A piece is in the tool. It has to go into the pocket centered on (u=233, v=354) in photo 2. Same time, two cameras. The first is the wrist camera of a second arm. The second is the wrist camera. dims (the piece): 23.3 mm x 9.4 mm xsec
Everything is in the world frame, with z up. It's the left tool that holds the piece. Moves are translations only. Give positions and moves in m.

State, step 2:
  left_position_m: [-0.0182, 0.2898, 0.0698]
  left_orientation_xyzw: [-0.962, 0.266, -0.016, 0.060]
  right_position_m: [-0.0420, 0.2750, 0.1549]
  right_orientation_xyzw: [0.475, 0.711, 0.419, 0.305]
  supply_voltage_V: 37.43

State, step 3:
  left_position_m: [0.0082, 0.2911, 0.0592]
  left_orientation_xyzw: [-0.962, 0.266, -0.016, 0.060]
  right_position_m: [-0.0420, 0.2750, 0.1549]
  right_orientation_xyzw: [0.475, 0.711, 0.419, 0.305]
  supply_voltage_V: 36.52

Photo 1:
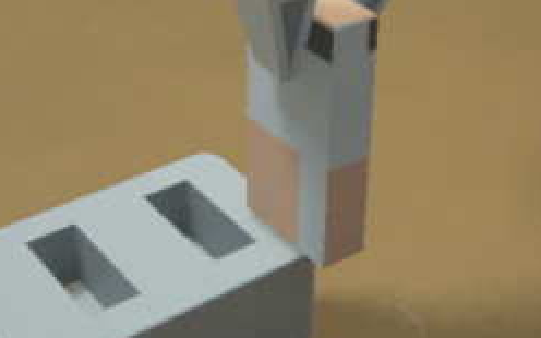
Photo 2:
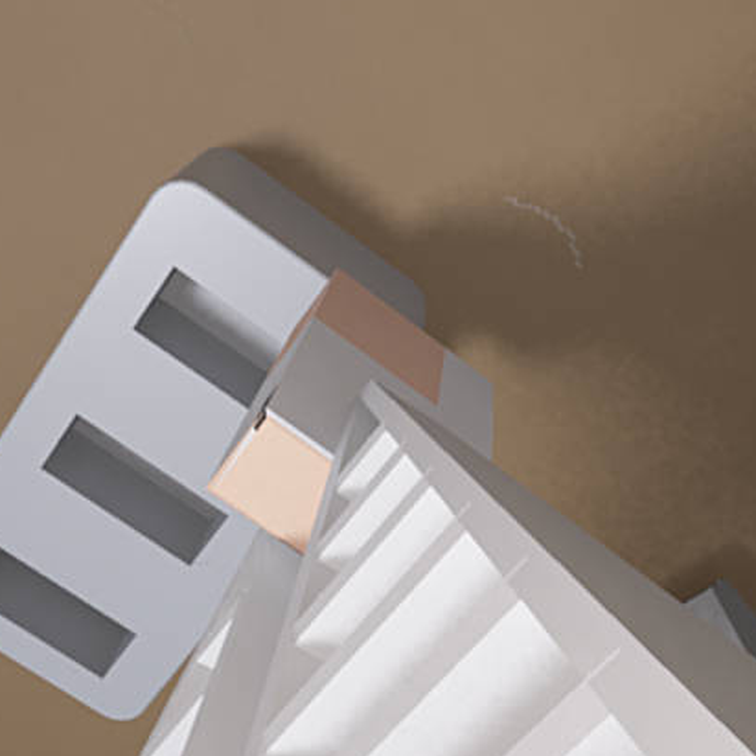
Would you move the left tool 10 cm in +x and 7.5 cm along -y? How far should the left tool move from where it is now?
[0.1000, -0.0750, 0.0000]

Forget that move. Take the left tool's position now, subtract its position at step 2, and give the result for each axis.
[0.0264, 0.0013, -0.0106]

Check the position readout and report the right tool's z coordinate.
0.1549
